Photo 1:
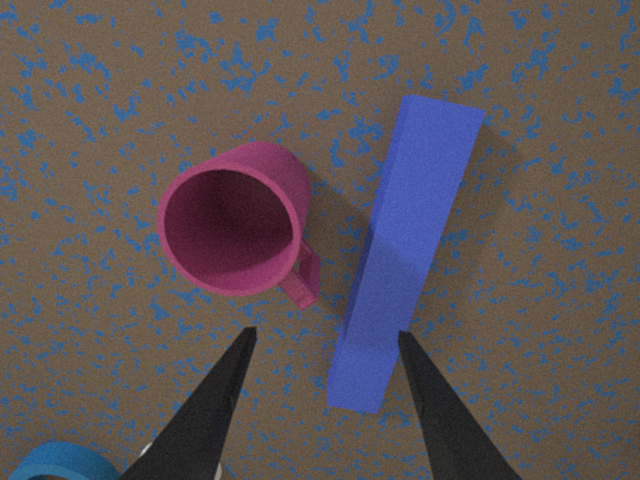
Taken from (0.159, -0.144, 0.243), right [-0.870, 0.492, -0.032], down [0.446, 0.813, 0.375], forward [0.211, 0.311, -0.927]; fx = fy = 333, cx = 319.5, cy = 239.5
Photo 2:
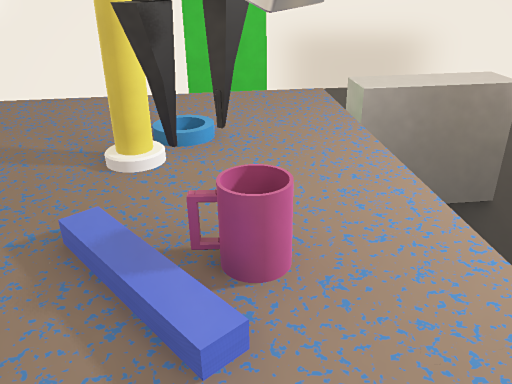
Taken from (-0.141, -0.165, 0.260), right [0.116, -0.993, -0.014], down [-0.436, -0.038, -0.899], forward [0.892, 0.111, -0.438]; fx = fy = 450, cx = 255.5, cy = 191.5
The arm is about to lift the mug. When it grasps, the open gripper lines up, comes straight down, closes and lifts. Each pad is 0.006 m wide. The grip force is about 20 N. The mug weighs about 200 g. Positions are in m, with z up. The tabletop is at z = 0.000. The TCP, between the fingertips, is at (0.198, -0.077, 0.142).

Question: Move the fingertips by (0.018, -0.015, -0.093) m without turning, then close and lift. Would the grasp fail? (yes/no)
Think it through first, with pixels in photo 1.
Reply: Open fingertips: (250, 231) and (333, 233)
Their height above the table: 0.049 m
Way in: clear.
The fingers overlap it by 0.042 m from their tips.
Width at the pads: 0.008 m
Once gripped, the pads press on it head-on.
Weight: about 200 g
Center of mass: (258, 213), 0.028 m horizontally from the middle of where it's gripped
The pads can hold that.
Answer: no

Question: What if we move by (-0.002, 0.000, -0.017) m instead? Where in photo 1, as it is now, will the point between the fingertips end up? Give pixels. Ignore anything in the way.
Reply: (331, 307)

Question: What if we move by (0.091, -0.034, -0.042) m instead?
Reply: (140, 303)

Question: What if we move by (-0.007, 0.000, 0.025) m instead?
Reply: (347, 380)

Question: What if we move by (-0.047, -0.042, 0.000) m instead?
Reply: (396, 171)
